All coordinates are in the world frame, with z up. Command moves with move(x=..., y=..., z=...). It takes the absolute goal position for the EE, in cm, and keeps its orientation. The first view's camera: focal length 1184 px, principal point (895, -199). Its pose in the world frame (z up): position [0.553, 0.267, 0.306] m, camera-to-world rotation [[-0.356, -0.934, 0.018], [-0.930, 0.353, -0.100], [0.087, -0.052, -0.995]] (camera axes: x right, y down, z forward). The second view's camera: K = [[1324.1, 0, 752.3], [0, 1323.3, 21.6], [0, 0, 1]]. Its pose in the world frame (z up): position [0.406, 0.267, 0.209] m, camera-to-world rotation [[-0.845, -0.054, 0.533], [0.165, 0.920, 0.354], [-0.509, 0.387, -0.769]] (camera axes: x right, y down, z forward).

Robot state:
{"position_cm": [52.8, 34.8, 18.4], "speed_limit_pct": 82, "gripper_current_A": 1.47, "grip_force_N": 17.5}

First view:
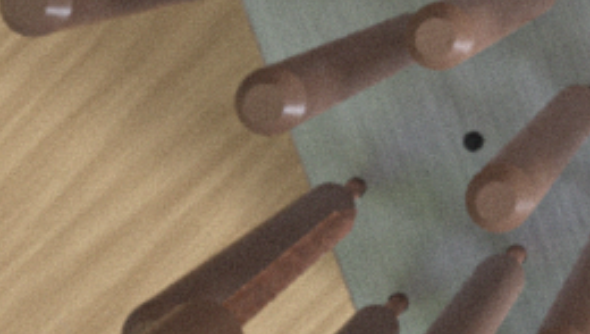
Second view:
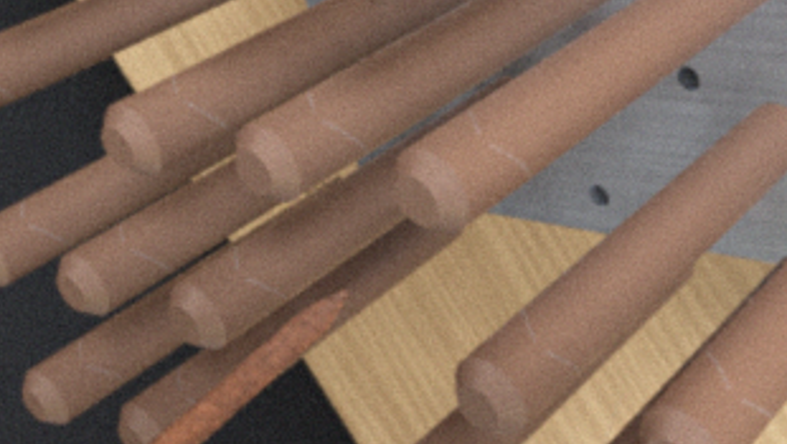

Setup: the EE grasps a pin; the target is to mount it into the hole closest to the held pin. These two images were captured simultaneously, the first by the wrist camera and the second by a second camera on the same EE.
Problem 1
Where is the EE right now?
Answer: [52.8, 34.8, 18.4]
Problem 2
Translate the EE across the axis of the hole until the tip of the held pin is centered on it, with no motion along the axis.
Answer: move(x=52.3, y=35.0, z=18.4)
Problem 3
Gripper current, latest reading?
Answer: 1.47 A
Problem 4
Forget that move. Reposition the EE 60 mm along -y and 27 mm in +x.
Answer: move(x=55.5, y=28.8, z=18.4)
